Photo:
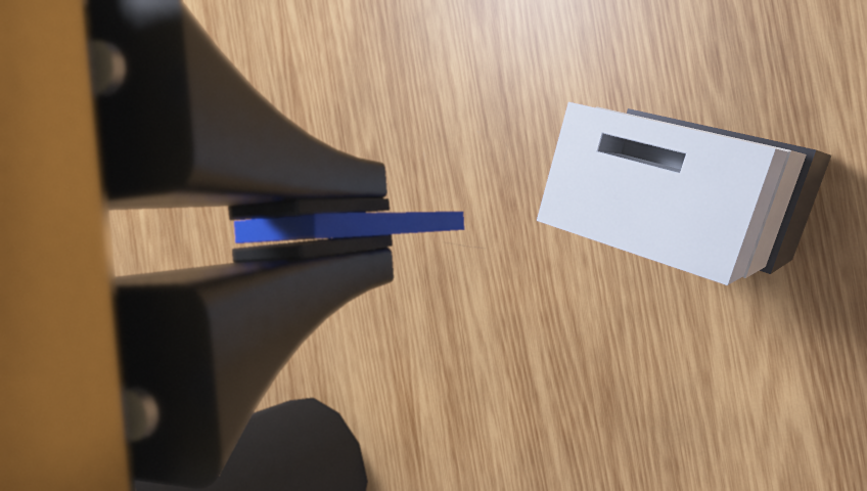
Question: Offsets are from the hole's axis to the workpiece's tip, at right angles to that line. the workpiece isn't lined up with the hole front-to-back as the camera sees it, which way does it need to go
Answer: forward, toward the camera

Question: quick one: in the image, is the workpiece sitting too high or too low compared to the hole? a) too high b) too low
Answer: b

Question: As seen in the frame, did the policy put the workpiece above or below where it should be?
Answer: Below

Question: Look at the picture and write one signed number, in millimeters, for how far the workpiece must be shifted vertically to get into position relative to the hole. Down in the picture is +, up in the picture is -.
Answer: -16 mm

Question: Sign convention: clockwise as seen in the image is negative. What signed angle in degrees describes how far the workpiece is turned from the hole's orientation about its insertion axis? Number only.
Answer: 21
